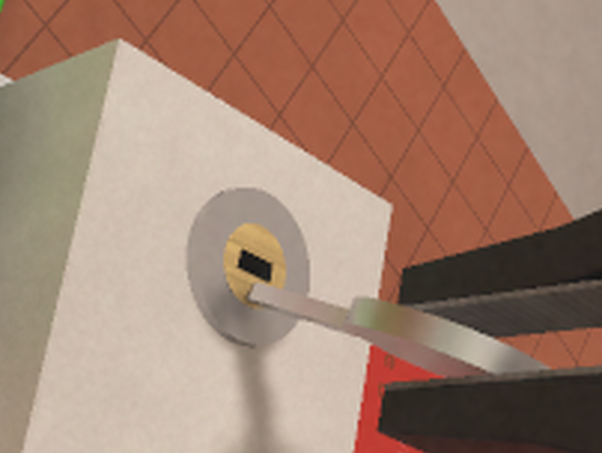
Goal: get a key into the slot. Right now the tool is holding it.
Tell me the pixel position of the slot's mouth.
(255,265)
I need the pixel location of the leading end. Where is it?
(252,293)
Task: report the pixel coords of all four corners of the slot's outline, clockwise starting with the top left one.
(240,247), (273,264), (269,283), (237,267)
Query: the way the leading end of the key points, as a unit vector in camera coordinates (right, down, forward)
[-0.65, -0.22, 0.73]
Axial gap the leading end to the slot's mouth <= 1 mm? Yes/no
Yes
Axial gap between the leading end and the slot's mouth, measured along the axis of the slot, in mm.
0.6 mm
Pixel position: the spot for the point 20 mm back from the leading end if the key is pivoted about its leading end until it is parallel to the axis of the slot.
(361,275)
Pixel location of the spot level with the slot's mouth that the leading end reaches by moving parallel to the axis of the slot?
(249,293)
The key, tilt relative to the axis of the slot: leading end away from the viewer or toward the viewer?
Away
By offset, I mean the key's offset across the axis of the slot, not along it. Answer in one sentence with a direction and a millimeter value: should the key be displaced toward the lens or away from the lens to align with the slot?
It should be displaced 2.0 mm away from the lens.
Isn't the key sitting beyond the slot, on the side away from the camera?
No
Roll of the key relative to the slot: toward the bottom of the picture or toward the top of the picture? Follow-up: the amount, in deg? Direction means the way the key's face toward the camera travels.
0°
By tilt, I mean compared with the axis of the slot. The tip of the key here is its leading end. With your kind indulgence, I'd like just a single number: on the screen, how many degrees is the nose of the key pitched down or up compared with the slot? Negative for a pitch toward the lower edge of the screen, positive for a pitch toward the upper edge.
+17°
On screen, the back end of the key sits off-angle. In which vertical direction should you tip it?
Up
